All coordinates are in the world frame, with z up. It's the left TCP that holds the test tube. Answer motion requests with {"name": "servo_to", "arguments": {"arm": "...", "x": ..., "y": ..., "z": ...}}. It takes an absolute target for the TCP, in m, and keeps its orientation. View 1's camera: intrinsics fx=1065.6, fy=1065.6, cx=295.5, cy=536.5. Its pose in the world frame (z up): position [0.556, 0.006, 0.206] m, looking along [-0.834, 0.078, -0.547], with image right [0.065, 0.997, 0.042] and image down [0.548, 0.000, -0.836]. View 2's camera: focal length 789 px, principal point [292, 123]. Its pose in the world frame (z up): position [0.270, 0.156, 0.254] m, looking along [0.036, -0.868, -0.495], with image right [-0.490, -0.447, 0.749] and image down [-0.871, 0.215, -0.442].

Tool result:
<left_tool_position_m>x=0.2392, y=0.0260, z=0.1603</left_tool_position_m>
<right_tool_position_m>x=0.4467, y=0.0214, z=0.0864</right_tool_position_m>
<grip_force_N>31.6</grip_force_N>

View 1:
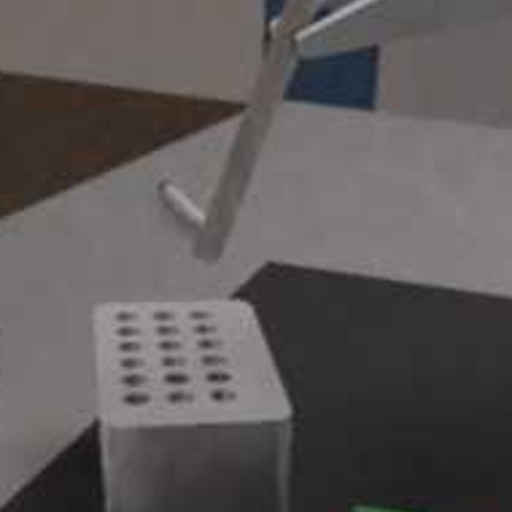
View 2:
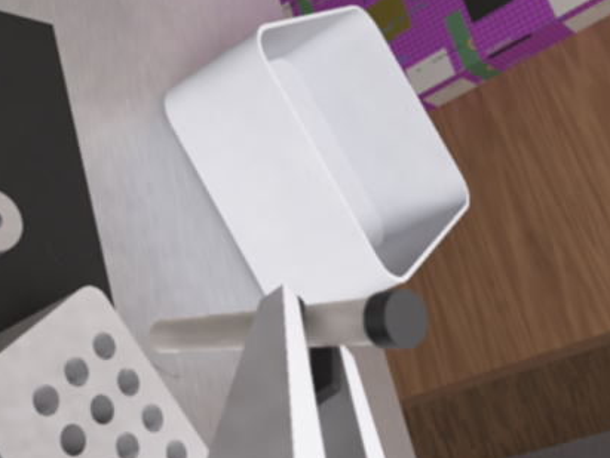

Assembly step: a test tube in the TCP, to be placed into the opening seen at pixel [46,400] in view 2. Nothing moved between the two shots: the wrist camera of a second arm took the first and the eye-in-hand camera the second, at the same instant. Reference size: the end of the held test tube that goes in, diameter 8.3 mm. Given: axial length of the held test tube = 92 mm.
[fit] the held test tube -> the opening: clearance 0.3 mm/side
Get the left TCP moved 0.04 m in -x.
{"name": "servo_to", "arguments": {"arm": "left", "x": 0.1992, "y": 0.0260, "z": 0.1603}}

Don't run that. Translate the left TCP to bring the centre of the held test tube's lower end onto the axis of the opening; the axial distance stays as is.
{"name": "servo_to", "arguments": {"arm": "left", "x": 0.2373, "y": 0.0318, "z": 0.1603}}
